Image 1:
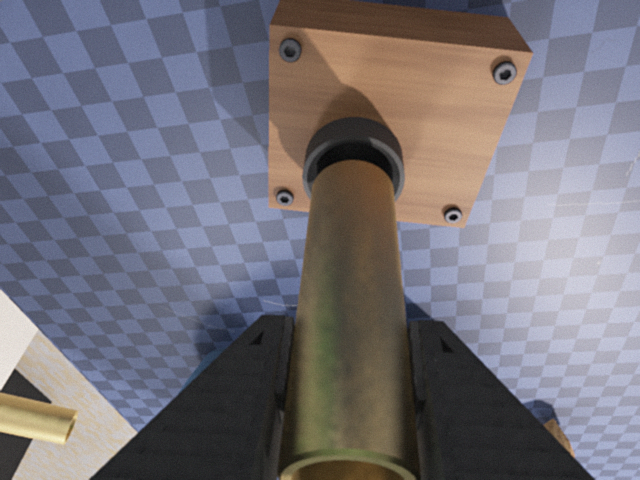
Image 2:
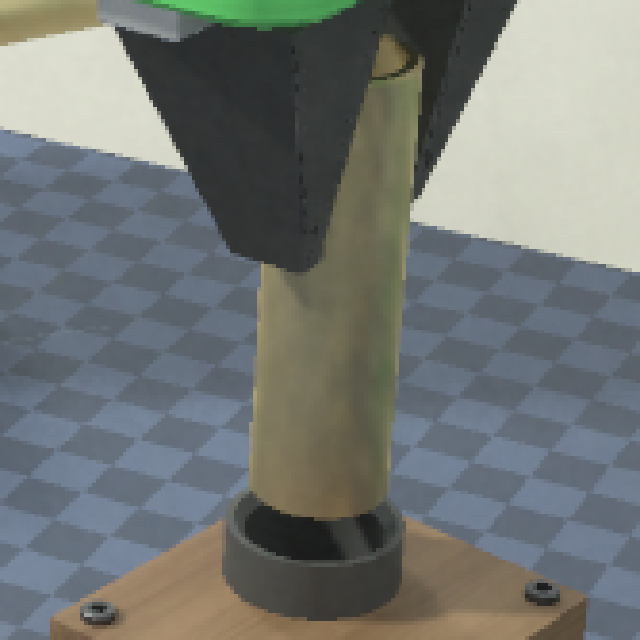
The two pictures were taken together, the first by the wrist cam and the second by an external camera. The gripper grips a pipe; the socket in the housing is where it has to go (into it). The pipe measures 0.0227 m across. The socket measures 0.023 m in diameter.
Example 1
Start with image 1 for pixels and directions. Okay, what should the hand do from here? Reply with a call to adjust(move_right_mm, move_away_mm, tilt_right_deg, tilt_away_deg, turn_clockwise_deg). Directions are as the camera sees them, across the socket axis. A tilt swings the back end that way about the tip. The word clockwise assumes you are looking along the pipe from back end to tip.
adjust(0.1, 0.1, 0, 0, 0)
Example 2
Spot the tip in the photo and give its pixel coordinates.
x=352, y=195
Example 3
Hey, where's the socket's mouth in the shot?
x=353, y=180
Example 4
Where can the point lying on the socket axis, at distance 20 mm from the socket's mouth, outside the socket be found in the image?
x=352, y=226
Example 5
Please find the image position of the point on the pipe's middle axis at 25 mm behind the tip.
x=351, y=258
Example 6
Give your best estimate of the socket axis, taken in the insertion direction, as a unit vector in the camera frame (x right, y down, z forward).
[0.07, -0.68, 0.73]
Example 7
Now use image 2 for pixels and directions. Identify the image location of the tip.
x=318, y=483
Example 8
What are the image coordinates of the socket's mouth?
x=315, y=520
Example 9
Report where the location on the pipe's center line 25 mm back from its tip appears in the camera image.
x=327, y=347
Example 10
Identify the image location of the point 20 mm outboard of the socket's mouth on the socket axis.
x=322, y=412
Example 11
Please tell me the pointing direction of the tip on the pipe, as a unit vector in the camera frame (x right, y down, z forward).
[-0.01, 0.89, 0.45]
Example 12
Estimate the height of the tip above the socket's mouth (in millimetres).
7
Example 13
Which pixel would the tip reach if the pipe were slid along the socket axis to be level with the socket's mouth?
x=316, y=519
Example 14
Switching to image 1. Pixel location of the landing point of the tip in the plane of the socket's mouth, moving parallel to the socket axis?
x=352, y=180
